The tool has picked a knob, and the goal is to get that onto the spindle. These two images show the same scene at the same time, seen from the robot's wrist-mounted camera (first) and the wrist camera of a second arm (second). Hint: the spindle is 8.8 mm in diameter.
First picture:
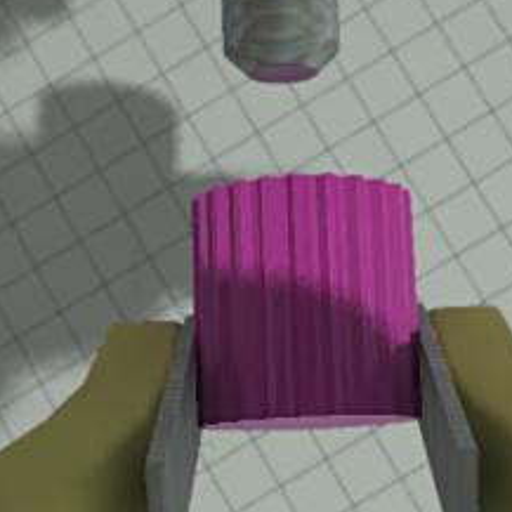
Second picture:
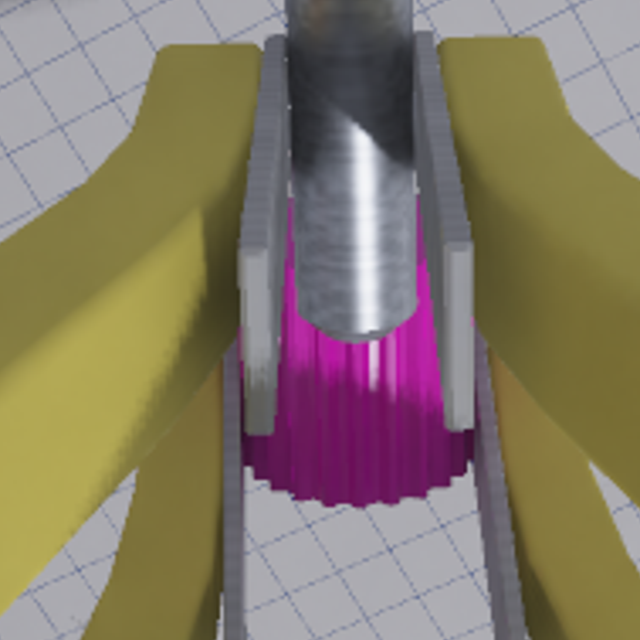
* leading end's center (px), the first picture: (301, 200)
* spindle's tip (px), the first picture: (282, 74)
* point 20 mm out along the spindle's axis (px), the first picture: (295, 341)
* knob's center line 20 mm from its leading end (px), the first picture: (310, 409)
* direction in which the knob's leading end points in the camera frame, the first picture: [-0.04, -0.98, 0.17]
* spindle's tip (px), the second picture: (357, 326)
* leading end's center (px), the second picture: (354, 227)
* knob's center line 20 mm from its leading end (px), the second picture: (358, 436)
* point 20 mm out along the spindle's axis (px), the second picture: (363, 567)
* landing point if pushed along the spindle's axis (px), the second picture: (352, 182)
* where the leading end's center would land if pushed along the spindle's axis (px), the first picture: (299, 156)
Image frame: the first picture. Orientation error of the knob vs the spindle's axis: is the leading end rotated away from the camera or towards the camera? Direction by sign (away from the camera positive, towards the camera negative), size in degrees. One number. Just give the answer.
3
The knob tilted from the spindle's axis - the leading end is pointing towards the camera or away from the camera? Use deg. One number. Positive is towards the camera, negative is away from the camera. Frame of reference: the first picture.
-3
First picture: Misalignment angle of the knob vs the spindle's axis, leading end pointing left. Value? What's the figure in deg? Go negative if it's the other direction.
0
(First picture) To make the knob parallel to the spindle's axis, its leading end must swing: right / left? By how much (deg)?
0°
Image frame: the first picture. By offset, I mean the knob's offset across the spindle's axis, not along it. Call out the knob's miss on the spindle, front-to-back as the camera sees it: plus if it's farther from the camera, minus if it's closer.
+28.0 mm
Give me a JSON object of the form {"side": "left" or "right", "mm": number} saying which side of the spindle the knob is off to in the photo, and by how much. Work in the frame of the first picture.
{"side": "right", "mm": 1.1}
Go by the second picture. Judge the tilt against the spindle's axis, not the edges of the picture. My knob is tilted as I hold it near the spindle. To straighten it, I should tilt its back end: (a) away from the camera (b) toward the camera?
a
